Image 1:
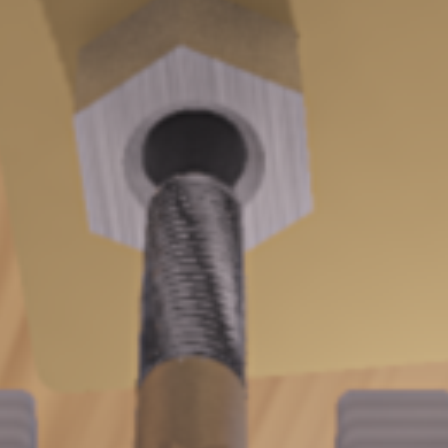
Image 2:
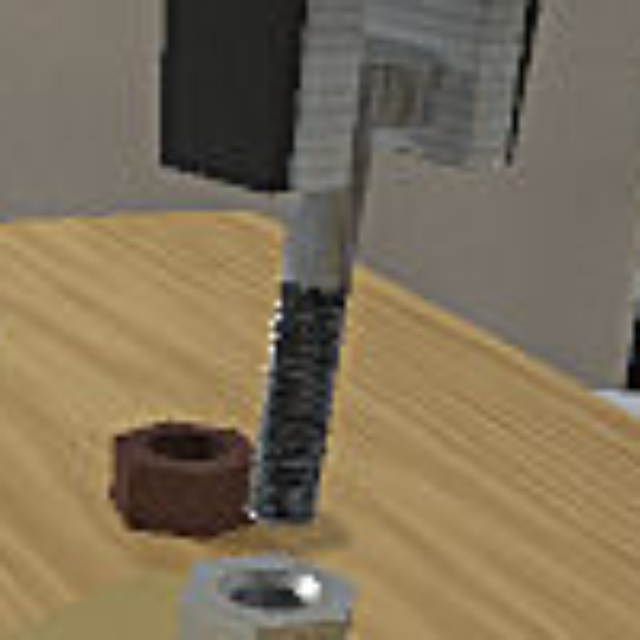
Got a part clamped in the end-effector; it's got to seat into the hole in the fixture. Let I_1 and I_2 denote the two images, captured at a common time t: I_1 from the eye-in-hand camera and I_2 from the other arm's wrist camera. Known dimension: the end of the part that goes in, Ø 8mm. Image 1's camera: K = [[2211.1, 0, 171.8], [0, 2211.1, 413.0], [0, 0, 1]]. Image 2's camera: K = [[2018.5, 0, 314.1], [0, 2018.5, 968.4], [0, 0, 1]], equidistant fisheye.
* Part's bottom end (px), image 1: (194, 216)
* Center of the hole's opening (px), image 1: (194, 164)
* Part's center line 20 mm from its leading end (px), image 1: (192, 344)
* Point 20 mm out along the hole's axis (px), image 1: (196, 292)
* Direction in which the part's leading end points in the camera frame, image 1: [0.02, -0.54, 0.84]
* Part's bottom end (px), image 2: (280, 515)
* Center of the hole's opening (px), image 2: (269, 589)
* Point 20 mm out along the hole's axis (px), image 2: (285, 424)
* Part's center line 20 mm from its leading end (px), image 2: (305, 348)
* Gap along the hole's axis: 9.3 mm
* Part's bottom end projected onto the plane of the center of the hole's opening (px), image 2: (273, 590)
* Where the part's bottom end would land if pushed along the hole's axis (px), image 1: (193, 159)
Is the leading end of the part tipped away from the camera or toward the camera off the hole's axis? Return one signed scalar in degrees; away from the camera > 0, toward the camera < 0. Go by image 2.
1
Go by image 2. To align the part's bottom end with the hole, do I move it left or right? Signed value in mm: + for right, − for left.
-0.4
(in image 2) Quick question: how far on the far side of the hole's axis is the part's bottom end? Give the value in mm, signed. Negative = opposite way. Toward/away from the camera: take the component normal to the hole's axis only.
-0.3
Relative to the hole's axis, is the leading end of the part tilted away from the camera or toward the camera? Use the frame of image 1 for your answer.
Away
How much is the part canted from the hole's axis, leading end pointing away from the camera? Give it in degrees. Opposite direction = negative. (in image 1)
3
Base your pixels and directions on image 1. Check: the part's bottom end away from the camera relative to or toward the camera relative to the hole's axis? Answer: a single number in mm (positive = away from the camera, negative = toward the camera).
-0.5
